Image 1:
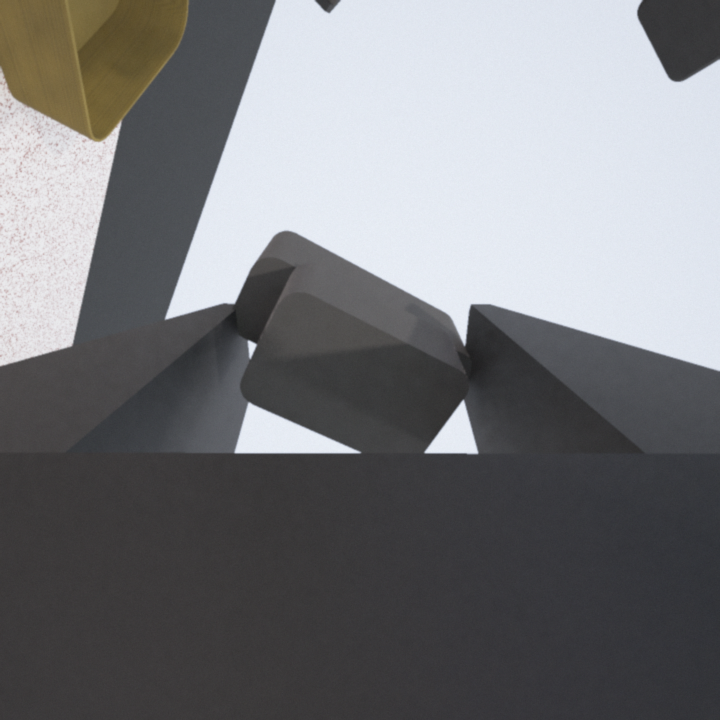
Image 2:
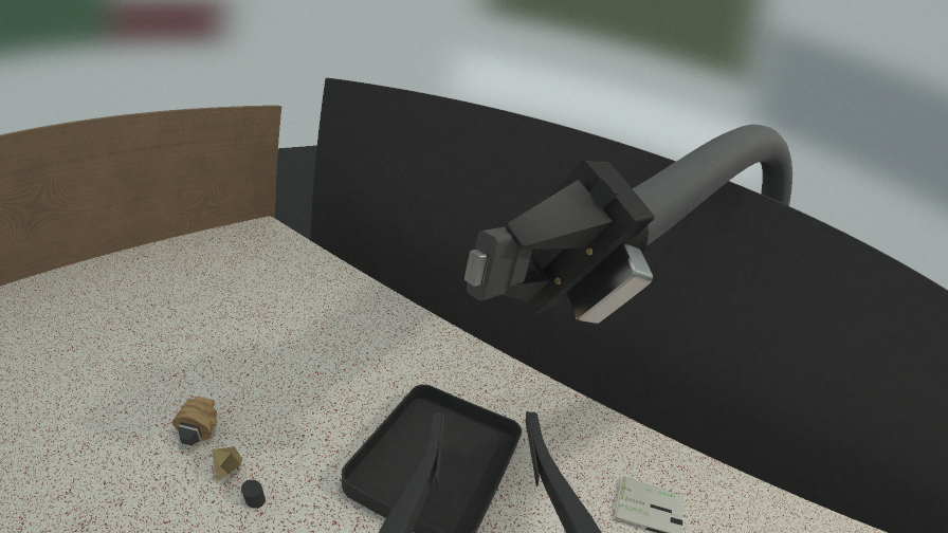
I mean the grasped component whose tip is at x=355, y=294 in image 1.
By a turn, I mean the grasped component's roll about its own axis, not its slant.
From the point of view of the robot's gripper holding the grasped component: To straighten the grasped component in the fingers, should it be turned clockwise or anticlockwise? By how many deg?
28.3 degrees anticlockwise

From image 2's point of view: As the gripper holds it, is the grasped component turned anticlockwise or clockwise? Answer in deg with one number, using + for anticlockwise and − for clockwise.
28.3

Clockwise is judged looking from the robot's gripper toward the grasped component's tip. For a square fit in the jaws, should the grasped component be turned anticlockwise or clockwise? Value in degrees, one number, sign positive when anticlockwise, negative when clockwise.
28.3
